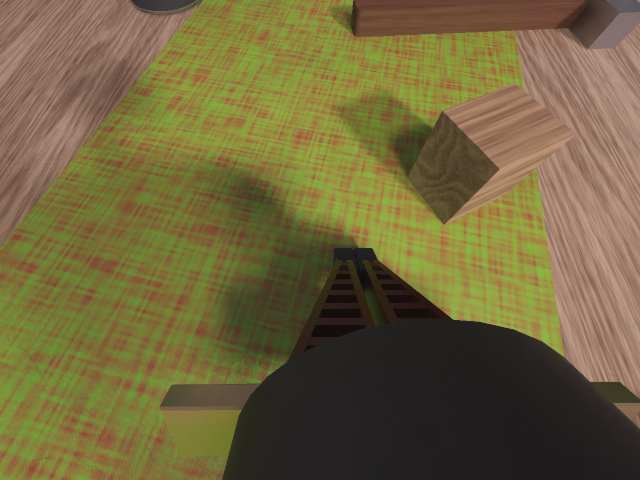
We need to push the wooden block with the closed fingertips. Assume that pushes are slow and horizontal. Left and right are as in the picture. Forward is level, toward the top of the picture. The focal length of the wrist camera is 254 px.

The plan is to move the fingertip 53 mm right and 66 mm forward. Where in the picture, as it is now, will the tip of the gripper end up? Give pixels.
(429, 161)

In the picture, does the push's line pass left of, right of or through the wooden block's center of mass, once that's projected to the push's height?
Left of it

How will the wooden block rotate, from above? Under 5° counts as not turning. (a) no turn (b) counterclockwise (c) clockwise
c

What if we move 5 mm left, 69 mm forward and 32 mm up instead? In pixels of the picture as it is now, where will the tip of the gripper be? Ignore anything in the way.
(344, 113)

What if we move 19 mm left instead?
(317, 257)

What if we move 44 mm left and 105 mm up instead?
(154, 16)

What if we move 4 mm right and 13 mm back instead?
(362, 281)

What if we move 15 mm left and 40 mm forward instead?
(323, 193)
